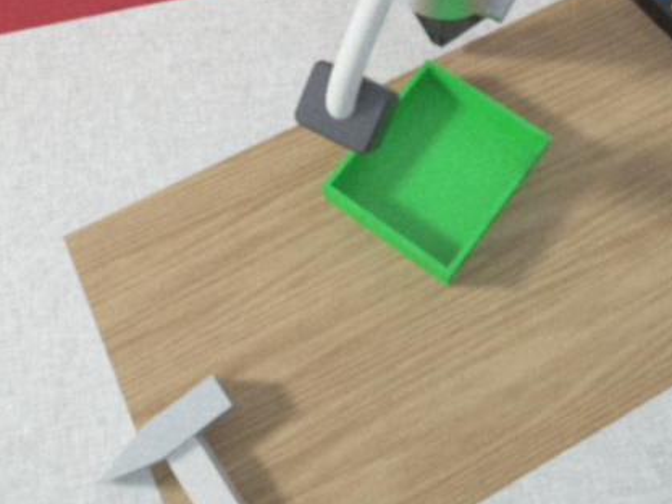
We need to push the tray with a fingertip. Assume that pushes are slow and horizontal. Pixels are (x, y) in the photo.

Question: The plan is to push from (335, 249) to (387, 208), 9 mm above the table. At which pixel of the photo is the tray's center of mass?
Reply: (436, 171)

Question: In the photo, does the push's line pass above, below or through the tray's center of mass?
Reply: Through it

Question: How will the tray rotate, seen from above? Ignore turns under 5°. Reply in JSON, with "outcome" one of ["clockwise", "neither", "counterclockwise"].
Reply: {"outcome": "neither"}
